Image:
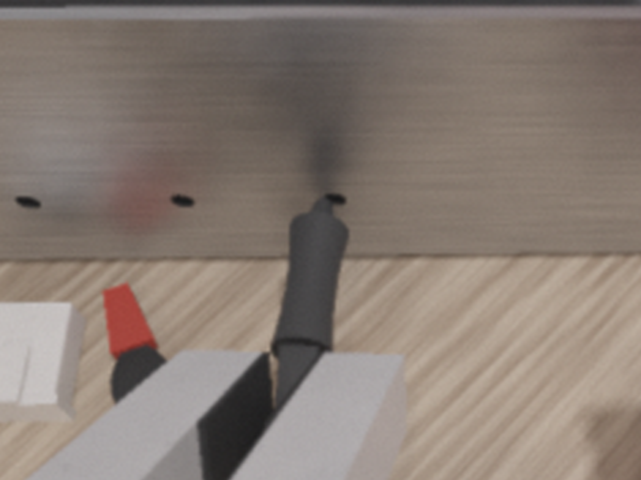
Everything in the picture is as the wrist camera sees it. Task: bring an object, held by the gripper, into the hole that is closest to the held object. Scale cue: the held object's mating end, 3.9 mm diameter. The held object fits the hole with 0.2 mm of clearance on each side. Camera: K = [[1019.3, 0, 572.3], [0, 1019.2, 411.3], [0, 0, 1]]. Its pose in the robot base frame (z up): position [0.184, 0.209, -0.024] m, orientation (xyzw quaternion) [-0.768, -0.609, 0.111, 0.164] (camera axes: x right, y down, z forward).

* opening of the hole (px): [334, 199]
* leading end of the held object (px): [324, 200]
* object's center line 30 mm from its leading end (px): [302, 344]
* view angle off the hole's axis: 56.0°
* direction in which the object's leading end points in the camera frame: [0.01, -0.89, 0.46]
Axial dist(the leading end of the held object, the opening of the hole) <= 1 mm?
yes
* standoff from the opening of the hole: 1 mm
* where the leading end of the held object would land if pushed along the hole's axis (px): [324, 197]
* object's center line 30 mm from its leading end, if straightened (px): [312, 351]
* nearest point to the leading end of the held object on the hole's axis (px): [334, 203]
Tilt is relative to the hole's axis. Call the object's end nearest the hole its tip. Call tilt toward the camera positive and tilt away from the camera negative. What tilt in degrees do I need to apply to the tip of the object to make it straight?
+3.7°
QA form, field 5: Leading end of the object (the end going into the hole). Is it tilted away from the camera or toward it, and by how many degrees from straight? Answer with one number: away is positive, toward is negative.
3.7°
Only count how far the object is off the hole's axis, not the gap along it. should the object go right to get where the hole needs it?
yes
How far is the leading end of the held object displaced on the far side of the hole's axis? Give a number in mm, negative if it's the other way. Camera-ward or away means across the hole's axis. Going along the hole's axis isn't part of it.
0
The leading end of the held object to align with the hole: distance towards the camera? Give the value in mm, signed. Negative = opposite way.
0
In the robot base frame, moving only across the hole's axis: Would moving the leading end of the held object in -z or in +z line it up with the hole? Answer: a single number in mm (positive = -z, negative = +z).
1
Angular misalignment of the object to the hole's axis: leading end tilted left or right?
right
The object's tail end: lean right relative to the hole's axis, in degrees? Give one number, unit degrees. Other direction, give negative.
-3.2
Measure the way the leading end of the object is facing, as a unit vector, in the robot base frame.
[-0.97, 0.24, -0.08]
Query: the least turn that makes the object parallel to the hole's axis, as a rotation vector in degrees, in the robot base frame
[1, 4, 2]
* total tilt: 4.9°
